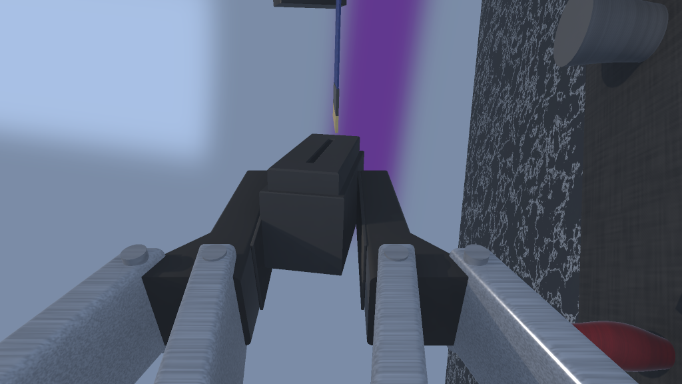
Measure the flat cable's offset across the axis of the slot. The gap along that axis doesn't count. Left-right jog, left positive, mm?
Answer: 3.3 mm
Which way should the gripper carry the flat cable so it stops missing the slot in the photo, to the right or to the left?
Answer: It should carry it to the left.
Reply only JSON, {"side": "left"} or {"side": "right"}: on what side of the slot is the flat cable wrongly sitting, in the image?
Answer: {"side": "right"}
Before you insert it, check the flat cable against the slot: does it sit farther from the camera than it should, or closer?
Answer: Farther
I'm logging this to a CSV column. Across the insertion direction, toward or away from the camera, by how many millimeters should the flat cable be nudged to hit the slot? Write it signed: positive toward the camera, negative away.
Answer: 2.4
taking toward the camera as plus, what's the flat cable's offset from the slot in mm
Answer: -2.4 mm
